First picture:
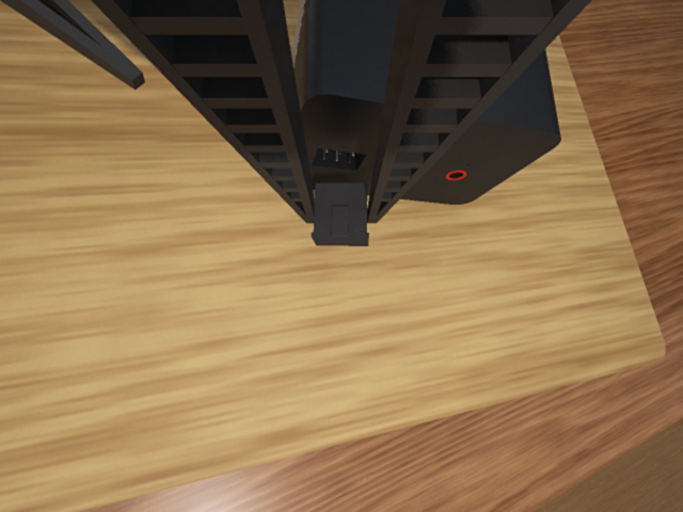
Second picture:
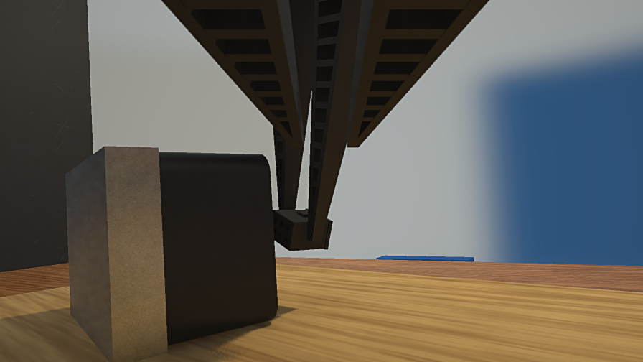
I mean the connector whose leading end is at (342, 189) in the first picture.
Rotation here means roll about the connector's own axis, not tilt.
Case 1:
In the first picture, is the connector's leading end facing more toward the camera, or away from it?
away
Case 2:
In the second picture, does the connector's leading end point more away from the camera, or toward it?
toward
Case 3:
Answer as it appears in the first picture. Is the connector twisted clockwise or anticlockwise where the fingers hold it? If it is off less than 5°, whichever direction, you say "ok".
ok
